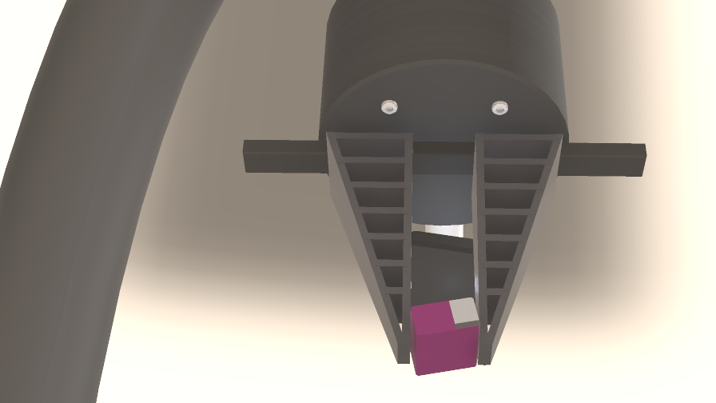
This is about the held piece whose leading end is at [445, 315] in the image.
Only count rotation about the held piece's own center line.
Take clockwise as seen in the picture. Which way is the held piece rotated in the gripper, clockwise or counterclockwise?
Counterclockwise
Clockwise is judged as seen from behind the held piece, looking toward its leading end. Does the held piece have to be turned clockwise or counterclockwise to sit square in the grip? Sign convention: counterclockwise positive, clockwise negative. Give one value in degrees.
+11.7
